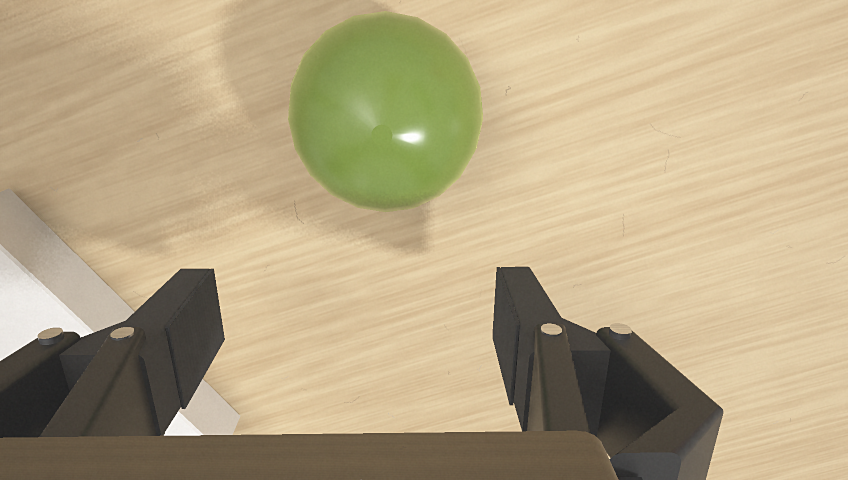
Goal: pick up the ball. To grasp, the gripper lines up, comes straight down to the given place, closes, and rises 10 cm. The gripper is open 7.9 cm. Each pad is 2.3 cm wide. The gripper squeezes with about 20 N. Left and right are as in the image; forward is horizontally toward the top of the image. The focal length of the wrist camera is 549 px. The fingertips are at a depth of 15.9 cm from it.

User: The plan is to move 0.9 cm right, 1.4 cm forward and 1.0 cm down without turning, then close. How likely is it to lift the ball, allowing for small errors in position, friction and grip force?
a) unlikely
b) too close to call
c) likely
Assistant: a
